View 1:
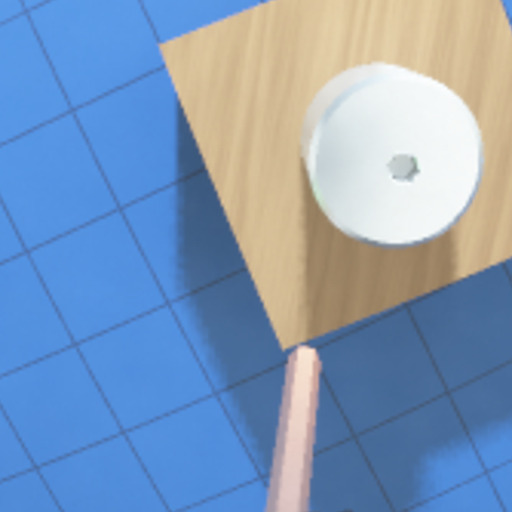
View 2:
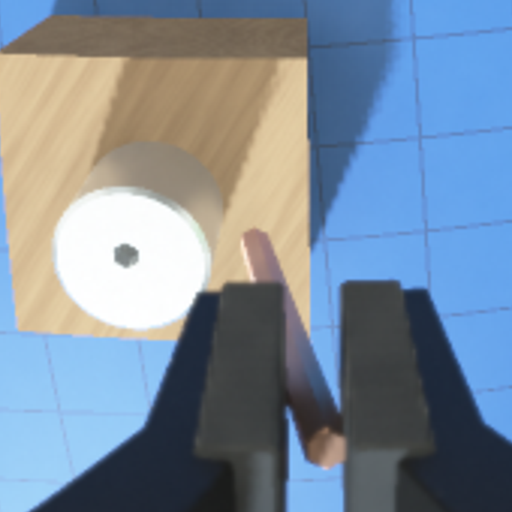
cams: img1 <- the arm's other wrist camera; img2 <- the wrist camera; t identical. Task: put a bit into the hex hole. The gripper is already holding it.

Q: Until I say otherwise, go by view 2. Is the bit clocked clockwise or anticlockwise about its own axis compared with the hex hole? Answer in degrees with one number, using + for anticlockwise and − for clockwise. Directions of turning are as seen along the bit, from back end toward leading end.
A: 0
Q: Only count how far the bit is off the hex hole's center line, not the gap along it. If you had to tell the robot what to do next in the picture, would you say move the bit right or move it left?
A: I'd say move it left.
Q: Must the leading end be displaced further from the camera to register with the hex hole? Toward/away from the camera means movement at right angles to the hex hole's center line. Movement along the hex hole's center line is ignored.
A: Yes
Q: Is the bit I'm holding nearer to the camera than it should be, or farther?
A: It's nearer than it should be.
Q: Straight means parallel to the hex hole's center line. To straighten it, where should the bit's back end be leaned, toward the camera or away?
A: It should be leaned away from the camera.
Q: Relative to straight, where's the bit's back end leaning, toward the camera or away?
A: It's leaning toward the camera.
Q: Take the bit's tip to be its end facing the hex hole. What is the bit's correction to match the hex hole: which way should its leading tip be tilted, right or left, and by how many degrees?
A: Right, 6 degrees
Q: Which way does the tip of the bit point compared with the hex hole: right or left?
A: Left
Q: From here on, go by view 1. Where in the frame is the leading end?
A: (304, 358)
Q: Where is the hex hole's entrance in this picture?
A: (404, 168)
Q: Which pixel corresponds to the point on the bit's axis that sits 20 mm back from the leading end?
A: (297, 422)
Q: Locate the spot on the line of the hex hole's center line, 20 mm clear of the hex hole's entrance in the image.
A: (421, 186)
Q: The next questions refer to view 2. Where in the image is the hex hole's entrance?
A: (126, 256)
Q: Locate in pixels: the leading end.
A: (254, 240)
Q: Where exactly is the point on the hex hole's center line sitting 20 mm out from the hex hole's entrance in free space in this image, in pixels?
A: (108, 297)
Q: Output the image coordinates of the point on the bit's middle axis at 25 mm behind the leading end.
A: (270, 289)
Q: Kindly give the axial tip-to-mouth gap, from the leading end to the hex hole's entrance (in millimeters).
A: 30.0 mm
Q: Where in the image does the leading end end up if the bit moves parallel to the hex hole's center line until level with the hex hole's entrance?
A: (261, 182)
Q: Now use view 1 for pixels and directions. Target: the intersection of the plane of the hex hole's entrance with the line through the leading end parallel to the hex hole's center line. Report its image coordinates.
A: (297, 305)
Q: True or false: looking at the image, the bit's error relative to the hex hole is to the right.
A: False
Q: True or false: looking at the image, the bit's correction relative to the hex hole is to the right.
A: True
